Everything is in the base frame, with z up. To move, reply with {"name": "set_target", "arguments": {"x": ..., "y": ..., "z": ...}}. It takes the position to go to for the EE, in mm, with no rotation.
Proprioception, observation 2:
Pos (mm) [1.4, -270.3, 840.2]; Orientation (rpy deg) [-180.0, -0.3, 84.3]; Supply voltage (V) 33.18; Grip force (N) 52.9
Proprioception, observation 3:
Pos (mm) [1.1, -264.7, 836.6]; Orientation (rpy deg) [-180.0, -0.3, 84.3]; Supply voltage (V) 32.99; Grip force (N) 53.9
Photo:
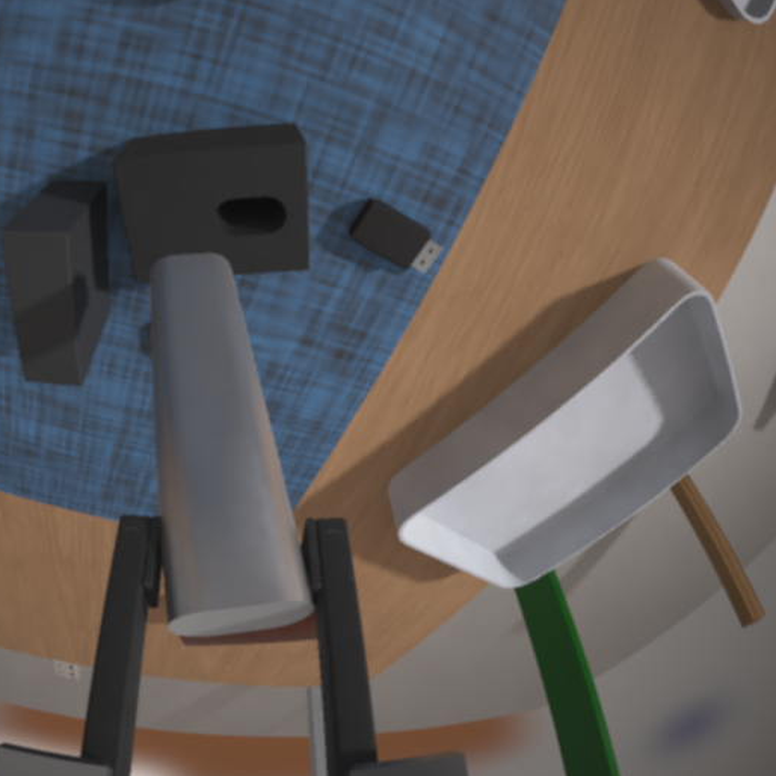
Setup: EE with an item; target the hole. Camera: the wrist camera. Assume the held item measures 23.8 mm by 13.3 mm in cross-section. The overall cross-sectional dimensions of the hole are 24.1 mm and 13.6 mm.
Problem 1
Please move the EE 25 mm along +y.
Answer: {"name": "set_target", "arguments": {"x": 1.1, "y": -239.7, "z": 836.6}}
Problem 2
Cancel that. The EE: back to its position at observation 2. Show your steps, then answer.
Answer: Now at [1.1, -264.7, 836.6]
Move by [0.3, -5.6, 3.6]
x: 1.1 + 0.3 = 1.4
y: -264.7 - 5.6 = -270.3
z: 836.6 + 3.6 = 840.2
Answer: {"name": "set_target", "arguments": {"x": 1.4, "y": -270.3, "z": 840.2}}
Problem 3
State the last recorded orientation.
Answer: [-180.0, -0.3, 84.3]
